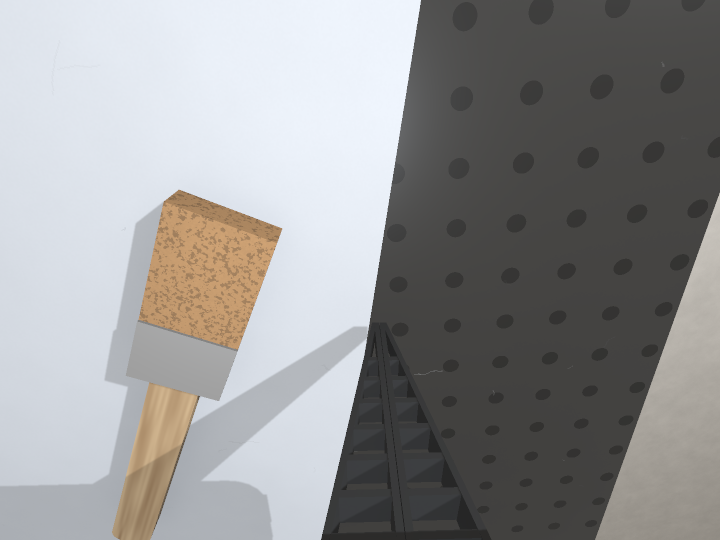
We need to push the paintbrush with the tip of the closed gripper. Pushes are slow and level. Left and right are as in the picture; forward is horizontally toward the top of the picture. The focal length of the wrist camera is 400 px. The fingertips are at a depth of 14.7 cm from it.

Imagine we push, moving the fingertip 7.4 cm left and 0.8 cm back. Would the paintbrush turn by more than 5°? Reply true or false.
true
